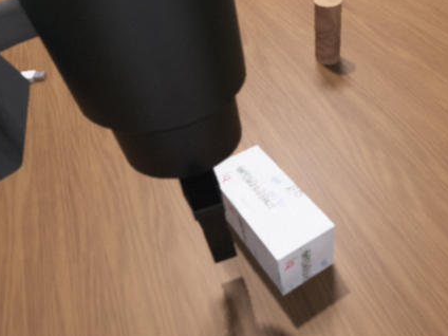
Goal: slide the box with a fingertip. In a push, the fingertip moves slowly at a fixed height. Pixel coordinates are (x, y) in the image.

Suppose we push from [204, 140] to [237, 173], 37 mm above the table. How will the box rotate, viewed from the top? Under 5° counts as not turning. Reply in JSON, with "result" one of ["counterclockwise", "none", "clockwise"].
{"result": "none"}
